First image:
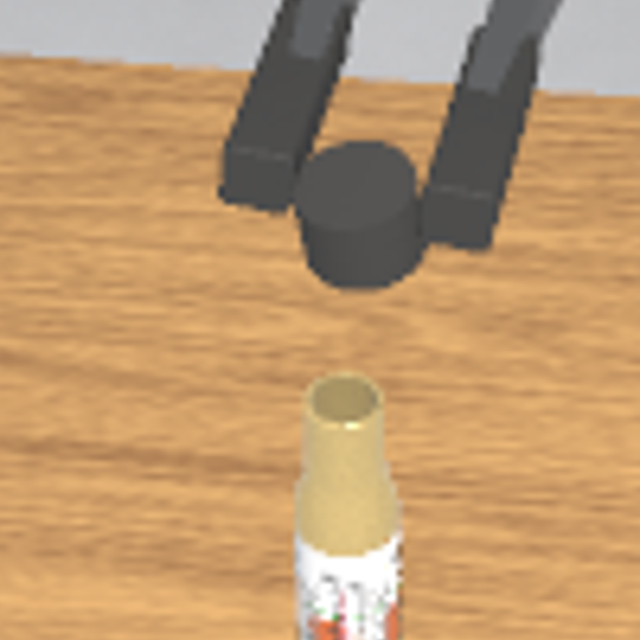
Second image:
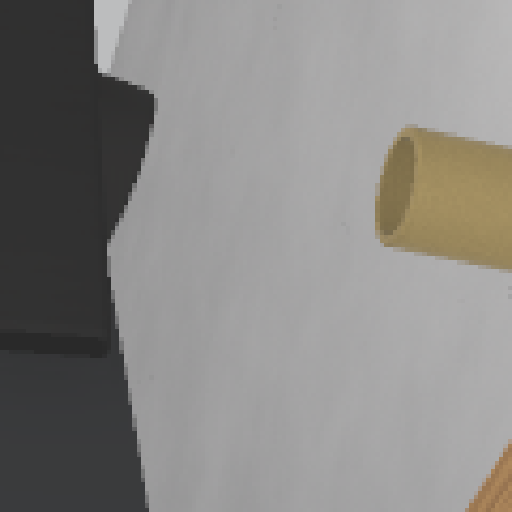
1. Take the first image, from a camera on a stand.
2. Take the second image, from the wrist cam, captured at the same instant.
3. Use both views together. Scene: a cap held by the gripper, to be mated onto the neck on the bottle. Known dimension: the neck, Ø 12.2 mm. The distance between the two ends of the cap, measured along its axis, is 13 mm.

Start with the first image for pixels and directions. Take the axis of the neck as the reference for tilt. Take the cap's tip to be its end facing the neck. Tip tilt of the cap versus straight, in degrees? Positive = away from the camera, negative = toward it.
+4°
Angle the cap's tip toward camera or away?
toward
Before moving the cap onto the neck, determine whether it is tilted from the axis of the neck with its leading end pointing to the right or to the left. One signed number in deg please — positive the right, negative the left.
7
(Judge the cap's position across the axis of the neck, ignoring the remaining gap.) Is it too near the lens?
No
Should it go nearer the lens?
Yes
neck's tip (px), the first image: (343, 399)
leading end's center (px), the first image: (366, 247)
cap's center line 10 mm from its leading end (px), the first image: (357, 198)
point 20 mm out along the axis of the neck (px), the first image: (341, 300)
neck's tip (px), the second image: (396, 185)
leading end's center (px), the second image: (119, 180)
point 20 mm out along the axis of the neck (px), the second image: (202, 145)
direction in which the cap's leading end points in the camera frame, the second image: [0.94, 0.35, 0.04]
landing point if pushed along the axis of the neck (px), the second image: (388, 235)
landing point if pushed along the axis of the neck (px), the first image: (369, 384)
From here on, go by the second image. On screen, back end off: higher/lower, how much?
Higher, 8°
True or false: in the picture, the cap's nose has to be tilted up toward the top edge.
True
